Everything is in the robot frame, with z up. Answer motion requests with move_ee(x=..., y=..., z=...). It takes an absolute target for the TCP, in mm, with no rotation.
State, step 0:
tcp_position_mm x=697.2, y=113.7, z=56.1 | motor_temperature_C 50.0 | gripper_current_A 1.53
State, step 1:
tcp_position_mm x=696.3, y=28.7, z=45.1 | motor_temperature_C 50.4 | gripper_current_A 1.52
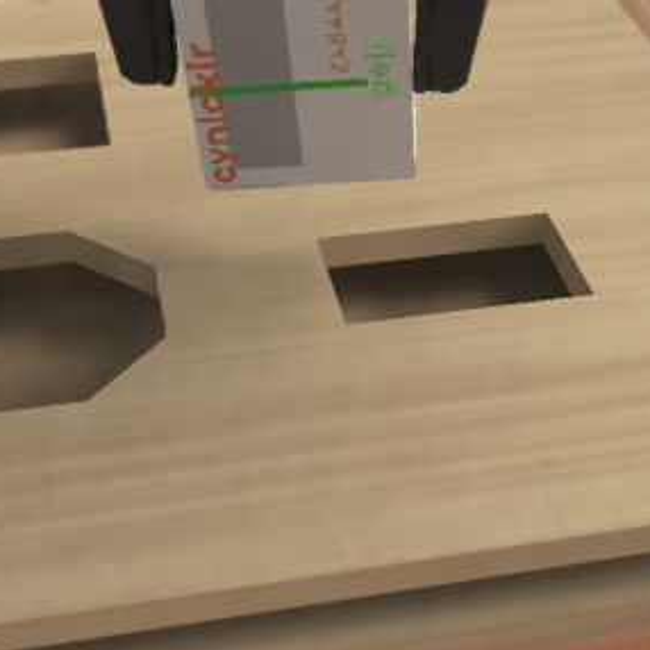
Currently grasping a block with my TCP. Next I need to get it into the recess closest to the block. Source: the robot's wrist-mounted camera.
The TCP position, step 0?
x=697.2, y=113.7, z=56.1
